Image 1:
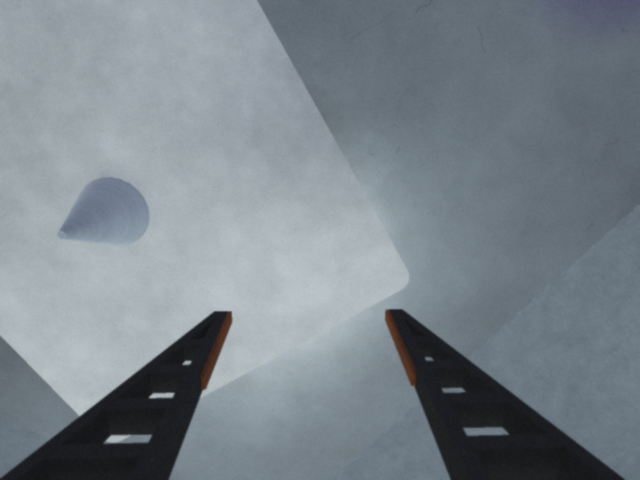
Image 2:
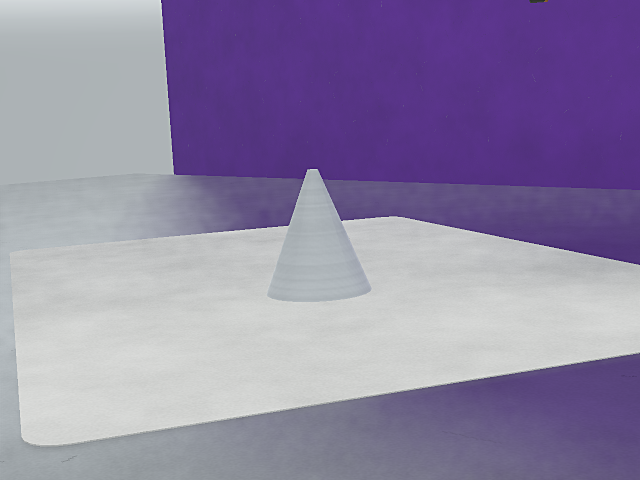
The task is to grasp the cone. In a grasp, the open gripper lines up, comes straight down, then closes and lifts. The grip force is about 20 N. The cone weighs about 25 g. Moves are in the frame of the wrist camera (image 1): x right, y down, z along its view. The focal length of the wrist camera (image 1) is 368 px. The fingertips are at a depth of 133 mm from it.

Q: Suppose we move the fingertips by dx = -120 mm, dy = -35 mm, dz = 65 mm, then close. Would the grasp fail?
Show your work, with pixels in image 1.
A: Open fingertips: [37, 226] and [142, 225]
Their height above the table: 33 mm
Way in: clear.
The fingers overlap it by 18 mm from their tips.
Width at the pads: 17 mm
Once gripped, the pads press on it about 20° from head-on.
Weight: about 25 g
Center of mass: [101, 217], 0 mm horizontally from the middle of where it's gripped
The pads can hold that.
Answer: No.

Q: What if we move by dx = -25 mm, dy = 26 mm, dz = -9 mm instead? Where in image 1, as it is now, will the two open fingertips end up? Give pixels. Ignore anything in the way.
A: [152, 399] and [316, 396]

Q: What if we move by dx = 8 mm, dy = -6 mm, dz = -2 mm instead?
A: [252, 300] and [407, 298]

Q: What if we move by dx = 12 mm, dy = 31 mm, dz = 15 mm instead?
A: [271, 386] and [408, 384]

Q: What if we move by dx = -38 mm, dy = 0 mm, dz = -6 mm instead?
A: [117, 319] and [278, 317]
